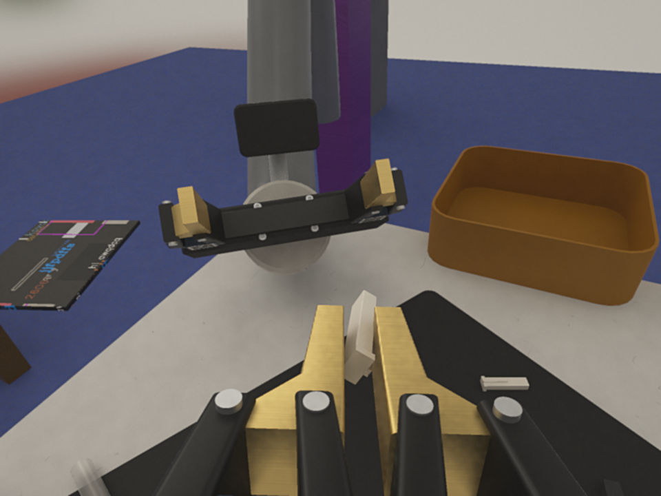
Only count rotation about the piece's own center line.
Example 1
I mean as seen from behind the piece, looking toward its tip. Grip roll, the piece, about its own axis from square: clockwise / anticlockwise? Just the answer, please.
Clockwise
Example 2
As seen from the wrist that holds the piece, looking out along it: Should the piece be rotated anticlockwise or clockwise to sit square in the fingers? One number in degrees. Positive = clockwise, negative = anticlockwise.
-28.7
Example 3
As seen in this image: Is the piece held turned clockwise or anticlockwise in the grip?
Clockwise
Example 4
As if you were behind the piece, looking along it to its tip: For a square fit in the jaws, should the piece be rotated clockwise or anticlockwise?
Anticlockwise
